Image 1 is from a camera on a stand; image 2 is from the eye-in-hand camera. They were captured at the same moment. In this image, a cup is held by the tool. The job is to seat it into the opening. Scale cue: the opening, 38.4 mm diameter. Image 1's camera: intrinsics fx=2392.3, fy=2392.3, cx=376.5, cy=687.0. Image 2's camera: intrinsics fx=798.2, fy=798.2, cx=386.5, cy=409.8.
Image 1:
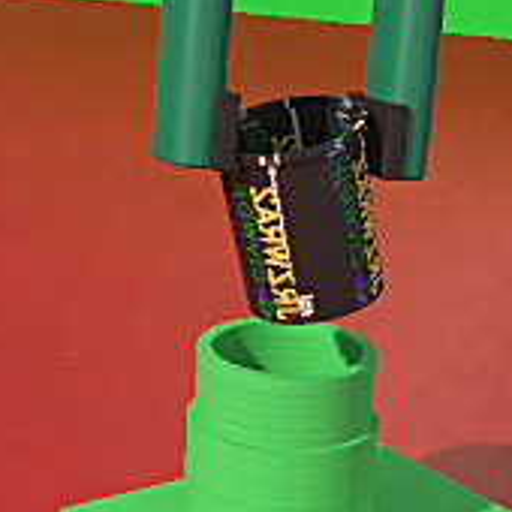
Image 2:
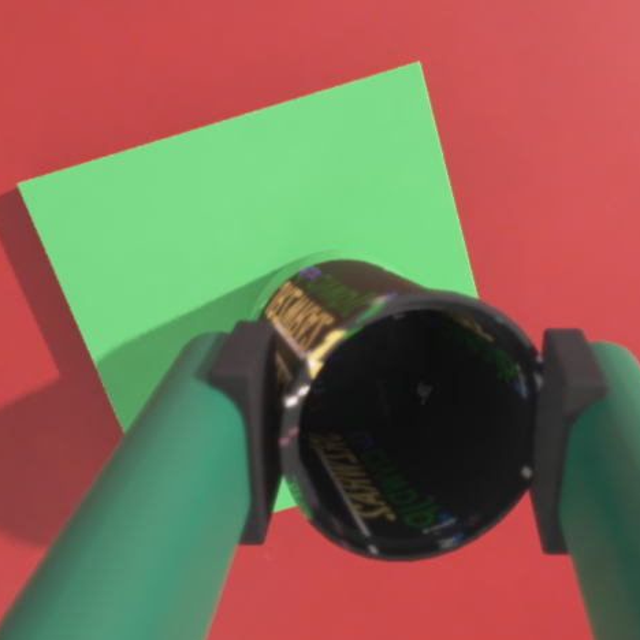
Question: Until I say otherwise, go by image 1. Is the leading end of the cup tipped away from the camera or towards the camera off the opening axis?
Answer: away

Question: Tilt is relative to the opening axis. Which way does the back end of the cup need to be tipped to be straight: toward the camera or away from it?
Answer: The back end needs to be tipped away from the camera.

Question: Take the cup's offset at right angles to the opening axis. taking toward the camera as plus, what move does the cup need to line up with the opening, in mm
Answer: -15 mm

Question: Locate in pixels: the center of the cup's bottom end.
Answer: x=316, y=294

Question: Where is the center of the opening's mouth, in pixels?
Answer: x=287, y=347

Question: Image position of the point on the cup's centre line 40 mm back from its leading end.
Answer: x=288, y=138

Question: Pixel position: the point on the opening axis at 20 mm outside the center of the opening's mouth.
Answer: x=291, y=271

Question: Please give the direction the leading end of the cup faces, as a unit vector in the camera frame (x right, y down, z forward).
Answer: [0.15, 0.83, 0.54]

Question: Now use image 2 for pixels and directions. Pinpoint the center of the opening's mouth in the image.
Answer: x=342, y=402

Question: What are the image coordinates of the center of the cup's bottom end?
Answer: x=342, y=351

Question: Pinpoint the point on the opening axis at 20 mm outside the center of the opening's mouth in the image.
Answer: x=344, y=437

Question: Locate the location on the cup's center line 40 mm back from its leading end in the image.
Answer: x=415, y=425

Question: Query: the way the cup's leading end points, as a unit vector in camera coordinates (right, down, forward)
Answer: [-0.30, -0.32, 0.90]

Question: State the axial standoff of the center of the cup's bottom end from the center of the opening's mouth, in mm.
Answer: 20 mm

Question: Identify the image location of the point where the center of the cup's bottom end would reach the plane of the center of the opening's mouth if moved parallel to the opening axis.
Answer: x=341, y=325

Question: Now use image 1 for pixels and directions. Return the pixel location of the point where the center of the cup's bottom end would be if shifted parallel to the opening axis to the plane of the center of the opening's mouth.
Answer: x=311, y=370
